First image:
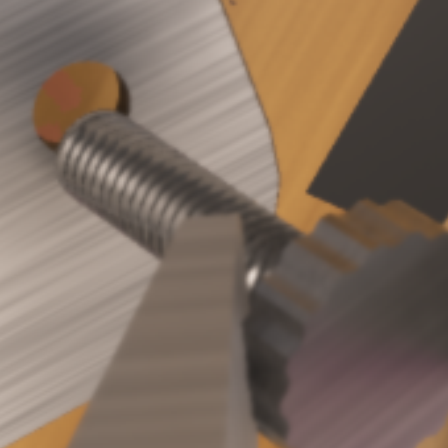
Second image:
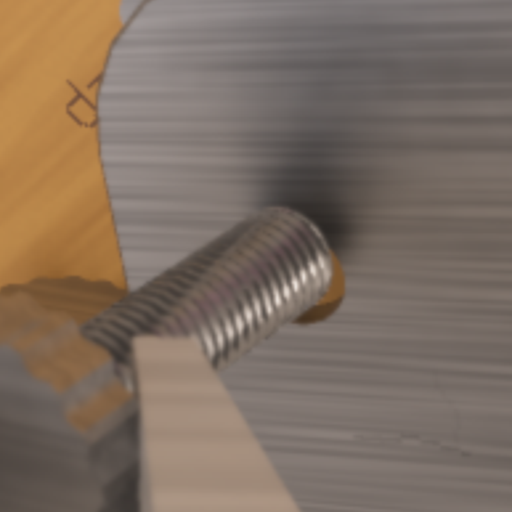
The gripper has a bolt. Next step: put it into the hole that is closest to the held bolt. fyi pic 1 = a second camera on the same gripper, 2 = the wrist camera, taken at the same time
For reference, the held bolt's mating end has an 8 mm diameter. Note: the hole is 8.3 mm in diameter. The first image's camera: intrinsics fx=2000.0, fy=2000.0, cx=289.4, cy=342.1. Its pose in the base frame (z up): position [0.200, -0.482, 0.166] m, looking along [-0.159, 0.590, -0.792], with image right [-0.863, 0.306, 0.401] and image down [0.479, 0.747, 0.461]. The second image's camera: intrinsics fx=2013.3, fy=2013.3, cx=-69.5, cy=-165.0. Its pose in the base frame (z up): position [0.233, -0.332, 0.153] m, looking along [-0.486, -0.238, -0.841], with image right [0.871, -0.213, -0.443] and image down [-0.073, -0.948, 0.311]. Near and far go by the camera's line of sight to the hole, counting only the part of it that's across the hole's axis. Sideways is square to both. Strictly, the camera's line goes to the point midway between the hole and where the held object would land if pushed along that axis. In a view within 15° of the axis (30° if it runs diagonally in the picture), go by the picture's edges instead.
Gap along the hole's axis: 2.0 mm
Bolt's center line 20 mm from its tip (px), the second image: (137, 359)
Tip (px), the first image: (93, 152)
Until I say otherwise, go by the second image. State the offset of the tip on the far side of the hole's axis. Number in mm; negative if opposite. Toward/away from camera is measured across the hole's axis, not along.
-2.8
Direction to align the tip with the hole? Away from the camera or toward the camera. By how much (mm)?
Away, 2.8 mm
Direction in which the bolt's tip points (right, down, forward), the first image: [-0.61, -0.44, 0.66]
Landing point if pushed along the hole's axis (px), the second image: (296, 242)
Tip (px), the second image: (288, 255)
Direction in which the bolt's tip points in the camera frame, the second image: [0.64, -0.20, 0.74]
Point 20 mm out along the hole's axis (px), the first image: (170, 211)
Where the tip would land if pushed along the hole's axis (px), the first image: (85, 143)
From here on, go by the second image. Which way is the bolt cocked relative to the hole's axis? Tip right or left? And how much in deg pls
Right, 14°
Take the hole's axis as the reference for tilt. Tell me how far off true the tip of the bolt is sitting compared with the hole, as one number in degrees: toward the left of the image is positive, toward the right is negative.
-14°
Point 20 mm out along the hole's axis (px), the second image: (205, 422)
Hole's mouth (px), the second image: (291, 275)
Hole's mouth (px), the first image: (82, 109)
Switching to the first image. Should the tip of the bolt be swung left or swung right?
It should be swung right.
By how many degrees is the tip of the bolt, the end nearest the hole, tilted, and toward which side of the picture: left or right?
14° to the left
